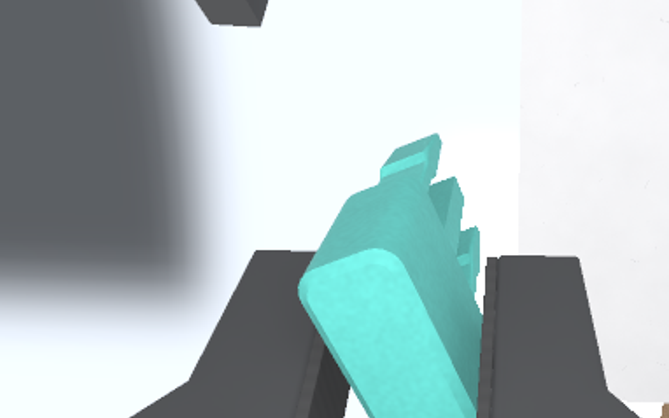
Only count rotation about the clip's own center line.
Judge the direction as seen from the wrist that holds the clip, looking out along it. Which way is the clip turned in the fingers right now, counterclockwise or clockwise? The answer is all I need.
counterclockwise

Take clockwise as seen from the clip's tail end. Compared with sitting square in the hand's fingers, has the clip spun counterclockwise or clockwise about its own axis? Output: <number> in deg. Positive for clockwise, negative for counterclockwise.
-22
